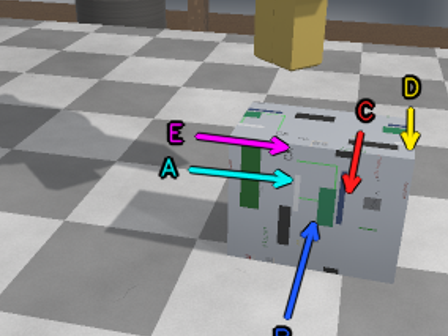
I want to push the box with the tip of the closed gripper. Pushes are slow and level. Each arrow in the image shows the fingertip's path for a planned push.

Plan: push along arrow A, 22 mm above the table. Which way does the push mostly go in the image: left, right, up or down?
right

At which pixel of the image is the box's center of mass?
(319, 188)

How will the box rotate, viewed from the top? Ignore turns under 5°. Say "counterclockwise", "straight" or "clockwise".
clockwise
